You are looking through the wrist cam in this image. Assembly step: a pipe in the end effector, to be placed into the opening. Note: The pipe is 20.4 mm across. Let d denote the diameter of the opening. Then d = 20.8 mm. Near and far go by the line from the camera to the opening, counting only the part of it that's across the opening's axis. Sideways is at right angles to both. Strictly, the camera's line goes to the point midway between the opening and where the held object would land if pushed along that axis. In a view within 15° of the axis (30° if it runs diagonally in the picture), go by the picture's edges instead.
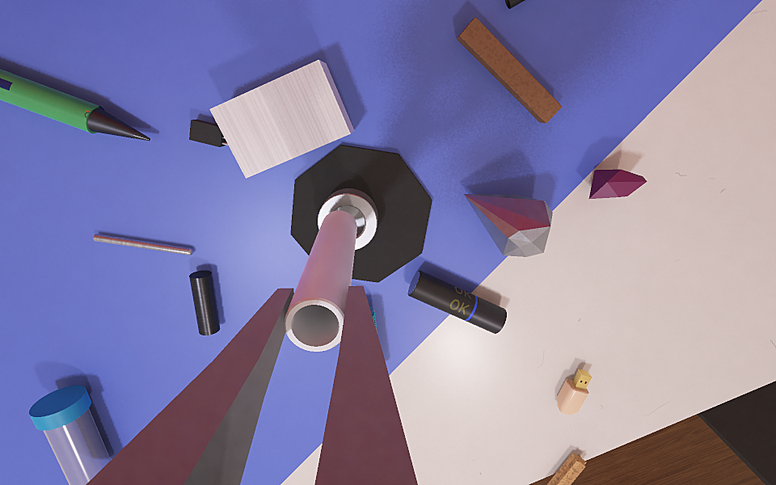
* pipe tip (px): (339, 227)
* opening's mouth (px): (347, 223)
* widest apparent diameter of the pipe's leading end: 36 px
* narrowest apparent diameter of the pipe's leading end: 33 px
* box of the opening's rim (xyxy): [330, 206, 364, 239]
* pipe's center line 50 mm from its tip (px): (331, 259)
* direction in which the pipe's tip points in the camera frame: [-0.04, -0.33, 0.94]
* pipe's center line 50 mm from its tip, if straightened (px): (326, 259)
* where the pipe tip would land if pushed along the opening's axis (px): (341, 223)
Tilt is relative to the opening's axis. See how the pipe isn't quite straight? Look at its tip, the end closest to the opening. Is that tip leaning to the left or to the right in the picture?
Left
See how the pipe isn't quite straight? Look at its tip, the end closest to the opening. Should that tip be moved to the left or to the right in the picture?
Right
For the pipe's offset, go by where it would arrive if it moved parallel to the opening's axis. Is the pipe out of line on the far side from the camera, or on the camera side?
On the far side from the camera, 1 mm.
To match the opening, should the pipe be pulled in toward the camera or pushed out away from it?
Pulled in
